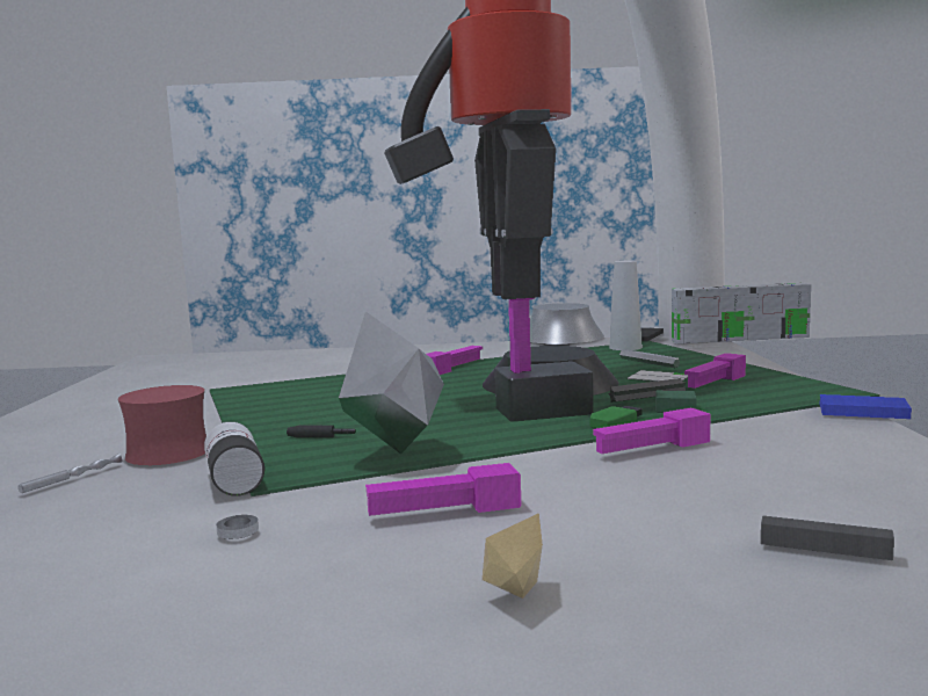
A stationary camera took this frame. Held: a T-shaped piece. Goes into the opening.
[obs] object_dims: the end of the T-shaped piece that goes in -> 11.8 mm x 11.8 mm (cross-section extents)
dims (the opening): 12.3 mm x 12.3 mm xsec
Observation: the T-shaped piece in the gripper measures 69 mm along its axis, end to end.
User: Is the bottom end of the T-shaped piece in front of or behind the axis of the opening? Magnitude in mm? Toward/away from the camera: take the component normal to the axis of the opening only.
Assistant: Unclear from this view: probably between 7.0 mm in front and 9.0 mm behind. A closer look or another angle would help.
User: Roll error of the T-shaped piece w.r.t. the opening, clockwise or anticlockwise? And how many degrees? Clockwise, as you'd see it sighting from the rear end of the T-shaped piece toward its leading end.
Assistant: Unclear from this view: probably between 5° clockwise and 26° anticlockwise. A closer look or another angle would help.
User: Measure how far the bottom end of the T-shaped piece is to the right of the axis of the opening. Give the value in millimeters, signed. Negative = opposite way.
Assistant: 0.0
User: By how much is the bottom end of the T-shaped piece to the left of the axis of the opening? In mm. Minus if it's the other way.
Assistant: 0.0
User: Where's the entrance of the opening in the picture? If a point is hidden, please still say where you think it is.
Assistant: (521, 370)
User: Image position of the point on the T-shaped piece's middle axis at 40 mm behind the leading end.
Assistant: (519, 310)
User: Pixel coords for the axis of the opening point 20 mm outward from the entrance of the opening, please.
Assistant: (520, 341)
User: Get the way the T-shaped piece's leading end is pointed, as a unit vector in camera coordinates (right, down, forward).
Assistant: [0.04, 0.98, 0.18]
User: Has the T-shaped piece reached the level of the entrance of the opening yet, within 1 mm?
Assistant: yes
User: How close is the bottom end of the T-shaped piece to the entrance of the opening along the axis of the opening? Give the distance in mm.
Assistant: 0.2 mm
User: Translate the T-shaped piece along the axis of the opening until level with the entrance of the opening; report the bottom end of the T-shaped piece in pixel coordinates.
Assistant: (521, 370)
